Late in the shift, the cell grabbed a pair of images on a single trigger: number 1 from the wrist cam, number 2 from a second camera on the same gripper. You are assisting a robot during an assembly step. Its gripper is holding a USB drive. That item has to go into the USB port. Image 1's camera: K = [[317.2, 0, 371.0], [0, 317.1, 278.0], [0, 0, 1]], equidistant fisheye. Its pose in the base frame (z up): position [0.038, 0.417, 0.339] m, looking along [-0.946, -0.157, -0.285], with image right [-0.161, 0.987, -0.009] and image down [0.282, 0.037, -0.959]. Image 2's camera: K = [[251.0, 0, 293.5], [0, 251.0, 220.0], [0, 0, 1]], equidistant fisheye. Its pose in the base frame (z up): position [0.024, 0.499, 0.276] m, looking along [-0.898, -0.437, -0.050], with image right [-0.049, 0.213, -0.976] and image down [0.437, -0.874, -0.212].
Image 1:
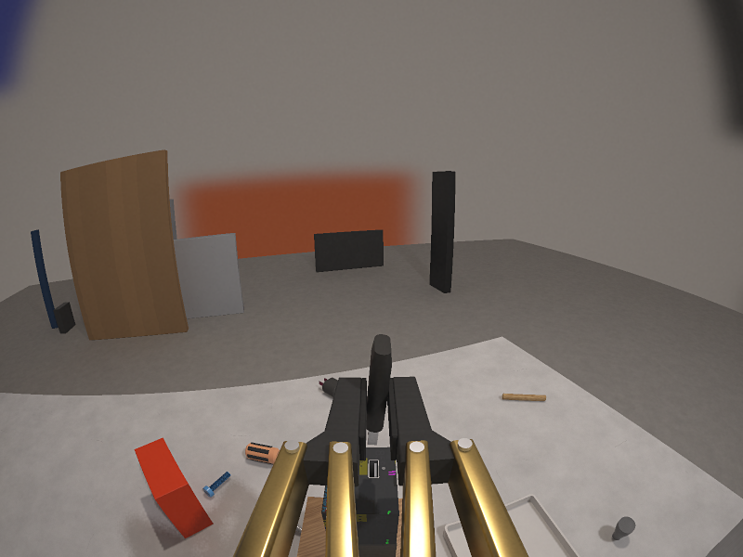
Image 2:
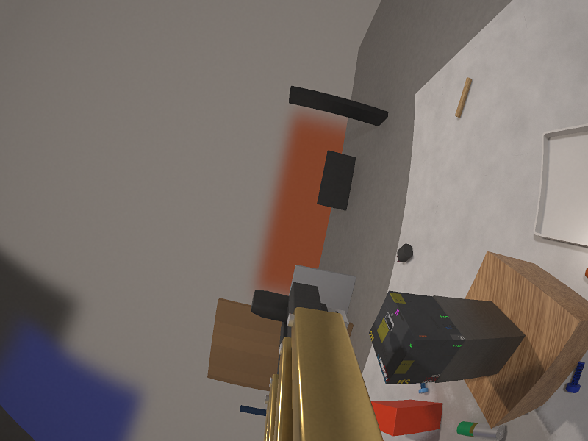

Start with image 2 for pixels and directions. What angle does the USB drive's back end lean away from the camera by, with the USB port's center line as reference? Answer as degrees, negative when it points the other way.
-6
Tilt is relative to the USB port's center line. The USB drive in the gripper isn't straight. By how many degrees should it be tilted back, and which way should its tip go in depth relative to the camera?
6°, tip toward the camera
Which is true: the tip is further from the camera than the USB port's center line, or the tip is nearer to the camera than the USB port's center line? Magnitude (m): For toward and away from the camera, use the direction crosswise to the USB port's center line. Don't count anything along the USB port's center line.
Nearer, 0.0017 m
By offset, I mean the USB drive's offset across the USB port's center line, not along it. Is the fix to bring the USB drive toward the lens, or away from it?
Away from the lens, 1.7 mm.
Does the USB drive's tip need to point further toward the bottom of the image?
No
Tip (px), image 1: (372, 435)
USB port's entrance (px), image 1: (373, 468)
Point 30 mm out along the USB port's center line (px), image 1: (373, 430)
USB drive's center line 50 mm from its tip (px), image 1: (382, 349)
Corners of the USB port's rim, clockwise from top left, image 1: (369, 460), (378, 460), (378, 477), (369, 477)
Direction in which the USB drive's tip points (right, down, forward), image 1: [-0.08, 0.94, 0.34]
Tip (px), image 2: (345, 319)
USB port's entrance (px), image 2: (389, 321)
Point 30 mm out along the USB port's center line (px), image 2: (342, 316)
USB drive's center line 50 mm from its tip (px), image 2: (257, 301)
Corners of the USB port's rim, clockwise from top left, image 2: (387, 312), (393, 324), (390, 331), (384, 318)
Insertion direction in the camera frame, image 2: [0.98, 0.21, 0.05]
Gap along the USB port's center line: 0.0288 m
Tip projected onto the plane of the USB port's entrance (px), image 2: (390, 324)
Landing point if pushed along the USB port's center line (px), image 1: (372, 472)
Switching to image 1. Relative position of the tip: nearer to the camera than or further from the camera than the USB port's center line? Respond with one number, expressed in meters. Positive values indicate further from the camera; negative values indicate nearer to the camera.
-0.0025
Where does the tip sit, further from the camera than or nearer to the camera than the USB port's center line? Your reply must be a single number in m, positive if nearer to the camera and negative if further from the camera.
+0.0025
